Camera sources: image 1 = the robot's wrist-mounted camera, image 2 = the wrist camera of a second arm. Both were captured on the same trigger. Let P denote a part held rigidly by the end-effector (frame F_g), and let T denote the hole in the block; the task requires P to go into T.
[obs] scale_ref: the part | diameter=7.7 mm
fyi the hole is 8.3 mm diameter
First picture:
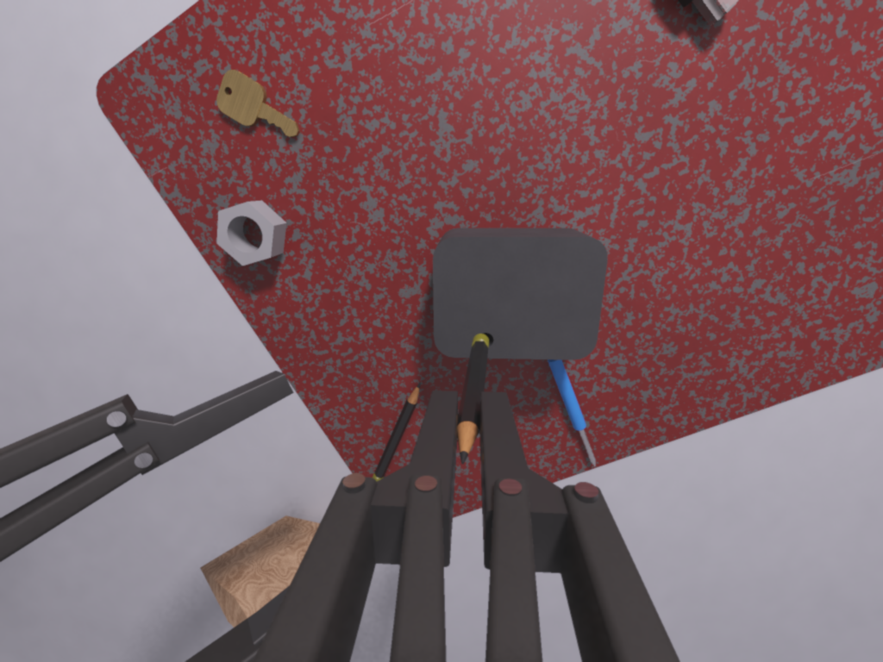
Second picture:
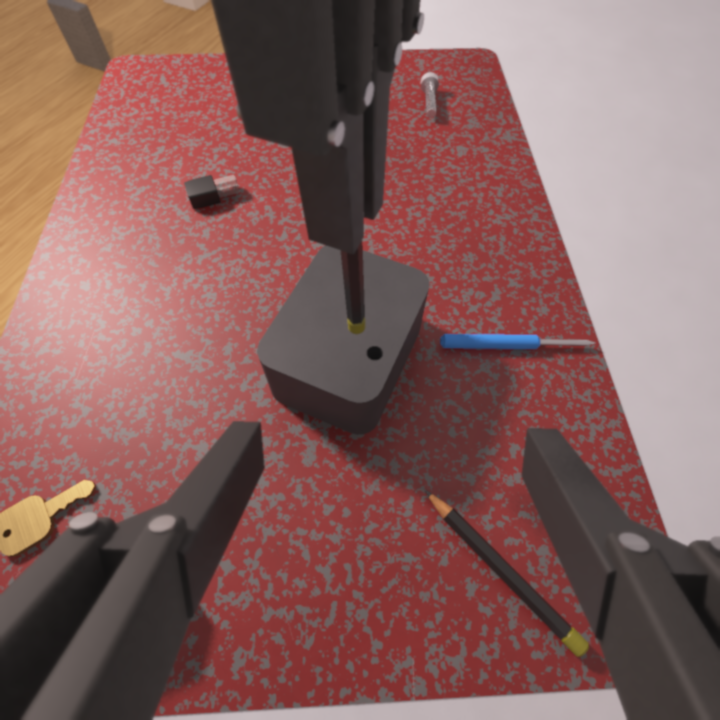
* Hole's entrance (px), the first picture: [485, 340]
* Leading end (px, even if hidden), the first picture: [480, 340]
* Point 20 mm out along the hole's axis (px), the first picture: [487, 354]
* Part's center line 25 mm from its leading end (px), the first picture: [477, 361]
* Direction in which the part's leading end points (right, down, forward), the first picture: [0.14, -0.33, 0.93]
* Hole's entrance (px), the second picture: [374, 353]
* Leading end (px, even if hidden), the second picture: [356, 327]
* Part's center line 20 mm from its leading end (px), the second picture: [355, 303]
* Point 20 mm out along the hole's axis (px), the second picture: [376, 330]
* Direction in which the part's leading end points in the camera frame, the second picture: [0.03, 0.44, 0.90]
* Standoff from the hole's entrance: 21.7 mm
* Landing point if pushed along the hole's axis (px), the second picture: [356, 352]
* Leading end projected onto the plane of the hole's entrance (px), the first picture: [480, 325]

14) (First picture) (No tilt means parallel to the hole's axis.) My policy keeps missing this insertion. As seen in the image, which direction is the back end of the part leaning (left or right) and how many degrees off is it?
Left, 4 degrees

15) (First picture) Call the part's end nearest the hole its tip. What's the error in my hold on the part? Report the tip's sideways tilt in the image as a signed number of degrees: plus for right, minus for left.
4°

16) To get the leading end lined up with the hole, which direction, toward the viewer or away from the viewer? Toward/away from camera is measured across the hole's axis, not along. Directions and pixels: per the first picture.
Away

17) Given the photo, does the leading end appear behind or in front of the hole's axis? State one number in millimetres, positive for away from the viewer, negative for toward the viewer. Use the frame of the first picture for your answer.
-8.3

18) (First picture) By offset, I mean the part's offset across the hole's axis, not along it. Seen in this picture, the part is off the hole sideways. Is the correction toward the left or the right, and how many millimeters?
Toward the right, 2.5 mm

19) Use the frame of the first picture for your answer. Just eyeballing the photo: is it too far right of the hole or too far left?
It's too far left.

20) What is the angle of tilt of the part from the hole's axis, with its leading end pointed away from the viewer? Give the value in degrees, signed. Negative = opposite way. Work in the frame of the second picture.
+4

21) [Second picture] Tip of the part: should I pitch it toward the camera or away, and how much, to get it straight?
Toward, 4°
